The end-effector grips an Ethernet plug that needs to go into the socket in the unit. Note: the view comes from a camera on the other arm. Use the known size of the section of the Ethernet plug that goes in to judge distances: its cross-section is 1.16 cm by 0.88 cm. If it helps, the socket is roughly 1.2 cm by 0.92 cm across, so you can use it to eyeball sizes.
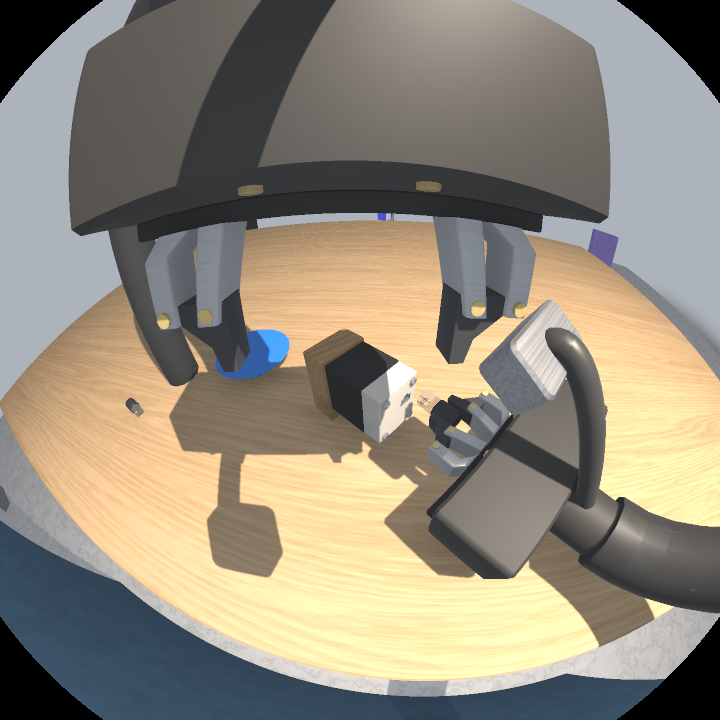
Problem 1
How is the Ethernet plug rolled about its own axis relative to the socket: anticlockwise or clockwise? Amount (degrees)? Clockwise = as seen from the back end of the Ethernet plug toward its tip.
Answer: Unclear from this view: probably between 1.0° clockwise and 30.0° anticlockwise. A closer look or another angle would help.
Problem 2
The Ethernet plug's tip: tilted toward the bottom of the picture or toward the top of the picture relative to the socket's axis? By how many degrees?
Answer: up, 5.1°
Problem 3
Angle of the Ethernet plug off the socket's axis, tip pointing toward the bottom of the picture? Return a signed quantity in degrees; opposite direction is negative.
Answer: -5.1
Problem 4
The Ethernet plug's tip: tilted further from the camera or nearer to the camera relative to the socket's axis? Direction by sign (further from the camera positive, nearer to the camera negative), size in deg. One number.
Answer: 4.0
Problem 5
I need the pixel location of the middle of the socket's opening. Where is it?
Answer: (405, 399)
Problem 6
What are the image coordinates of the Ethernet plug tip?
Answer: (421, 396)
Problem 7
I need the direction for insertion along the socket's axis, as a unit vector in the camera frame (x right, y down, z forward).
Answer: [-0.71, -0.42, 0.56]
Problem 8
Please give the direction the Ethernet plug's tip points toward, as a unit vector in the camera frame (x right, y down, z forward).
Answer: [-0.63, -0.47, 0.62]
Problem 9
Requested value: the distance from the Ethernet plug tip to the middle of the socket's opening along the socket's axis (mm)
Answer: 10.5 mm
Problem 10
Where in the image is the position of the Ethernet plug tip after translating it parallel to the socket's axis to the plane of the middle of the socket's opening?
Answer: (410, 390)
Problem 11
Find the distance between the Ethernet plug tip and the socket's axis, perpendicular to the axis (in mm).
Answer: 8.4 mm
